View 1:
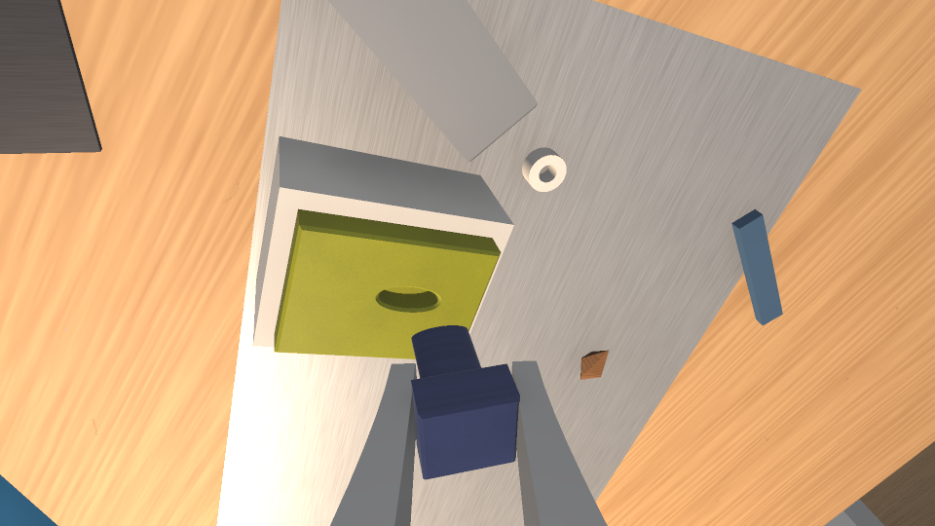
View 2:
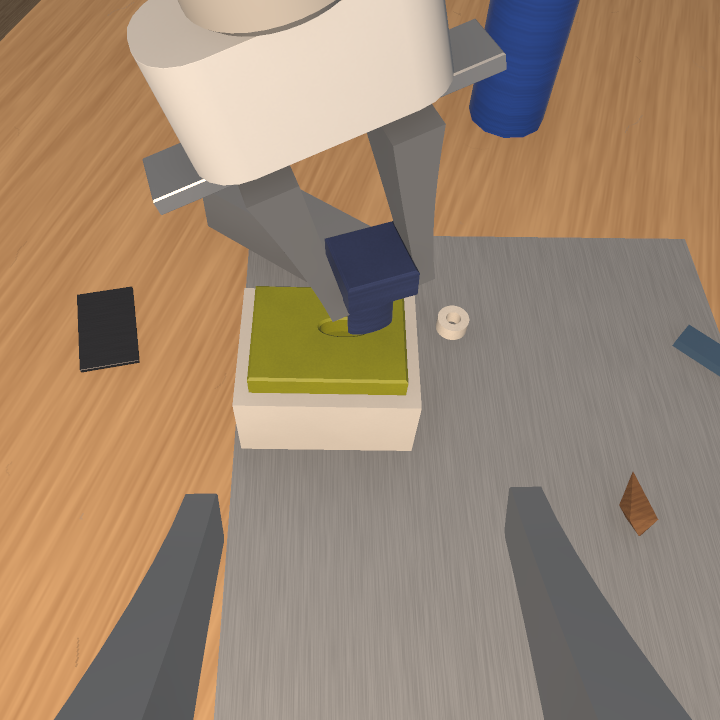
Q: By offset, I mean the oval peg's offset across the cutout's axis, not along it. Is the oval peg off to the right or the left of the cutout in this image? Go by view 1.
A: The right

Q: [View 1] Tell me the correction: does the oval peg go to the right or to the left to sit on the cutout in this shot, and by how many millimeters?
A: To the left, 6.0 millimeters

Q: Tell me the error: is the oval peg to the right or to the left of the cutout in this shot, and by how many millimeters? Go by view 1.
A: To the right, 6.0 millimeters

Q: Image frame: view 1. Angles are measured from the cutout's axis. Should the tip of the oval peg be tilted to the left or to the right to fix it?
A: The tip should be tilted to the left.

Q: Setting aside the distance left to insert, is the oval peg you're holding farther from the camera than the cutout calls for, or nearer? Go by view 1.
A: Farther

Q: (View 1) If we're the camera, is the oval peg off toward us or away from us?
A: away from us

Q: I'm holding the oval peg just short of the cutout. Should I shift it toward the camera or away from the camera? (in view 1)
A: I should shift it toward the camera.

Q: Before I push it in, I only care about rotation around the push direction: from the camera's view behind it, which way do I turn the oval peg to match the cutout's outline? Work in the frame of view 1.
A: Clockwise
